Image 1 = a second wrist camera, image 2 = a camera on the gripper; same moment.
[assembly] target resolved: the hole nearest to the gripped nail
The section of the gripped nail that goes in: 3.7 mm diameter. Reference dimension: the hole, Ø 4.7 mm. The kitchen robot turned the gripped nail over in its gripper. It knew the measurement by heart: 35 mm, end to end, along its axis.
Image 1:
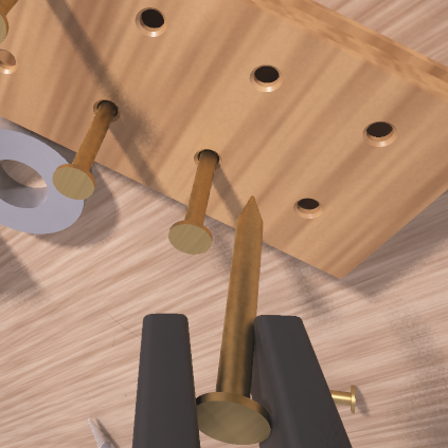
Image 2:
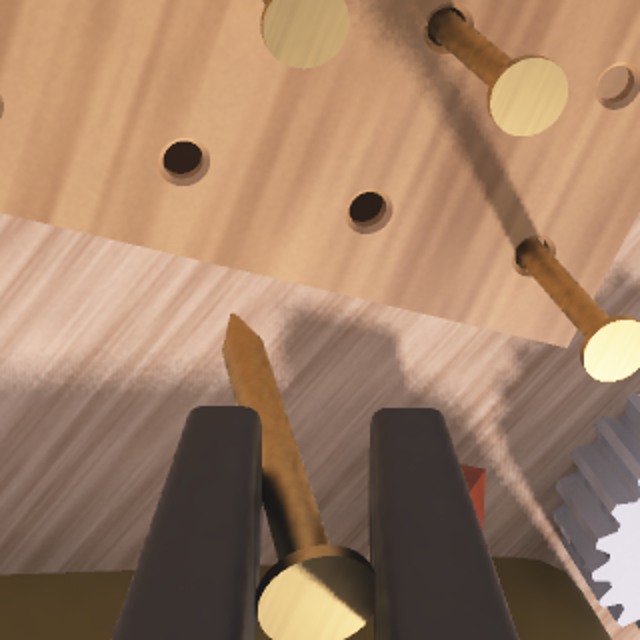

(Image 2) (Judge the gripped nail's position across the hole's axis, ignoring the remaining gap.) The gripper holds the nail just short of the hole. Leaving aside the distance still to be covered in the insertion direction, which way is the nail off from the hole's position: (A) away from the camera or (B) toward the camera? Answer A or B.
A
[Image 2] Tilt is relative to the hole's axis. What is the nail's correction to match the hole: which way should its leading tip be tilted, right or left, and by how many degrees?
Left, 2 degrees
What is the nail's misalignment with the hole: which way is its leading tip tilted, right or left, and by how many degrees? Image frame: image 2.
Right, 2 degrees
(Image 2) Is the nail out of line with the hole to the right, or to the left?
left
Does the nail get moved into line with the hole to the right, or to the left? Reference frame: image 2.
right
